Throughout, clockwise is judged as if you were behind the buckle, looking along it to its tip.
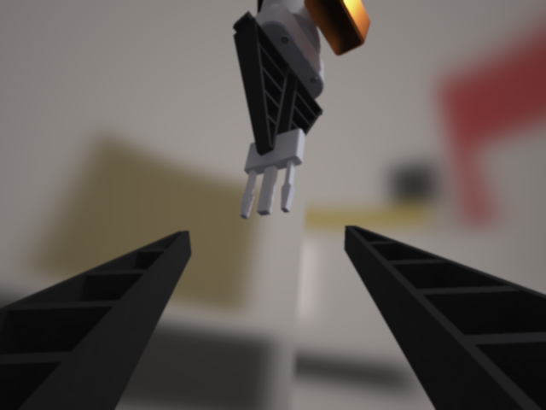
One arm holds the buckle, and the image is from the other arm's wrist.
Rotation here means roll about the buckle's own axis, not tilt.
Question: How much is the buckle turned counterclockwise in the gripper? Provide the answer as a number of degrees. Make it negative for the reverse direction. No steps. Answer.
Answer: +9
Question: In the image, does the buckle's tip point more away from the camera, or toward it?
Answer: Toward
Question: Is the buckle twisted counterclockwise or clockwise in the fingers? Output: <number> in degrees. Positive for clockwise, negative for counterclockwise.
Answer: -9
